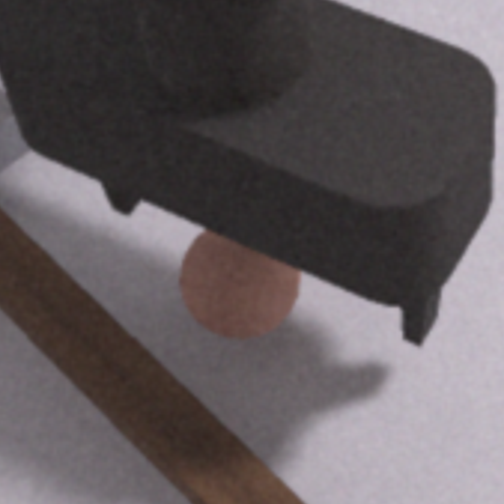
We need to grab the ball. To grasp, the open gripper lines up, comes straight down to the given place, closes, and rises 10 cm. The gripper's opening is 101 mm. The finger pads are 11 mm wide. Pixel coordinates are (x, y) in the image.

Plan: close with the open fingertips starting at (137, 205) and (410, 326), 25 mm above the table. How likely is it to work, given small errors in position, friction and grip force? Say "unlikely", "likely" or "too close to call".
too close to call
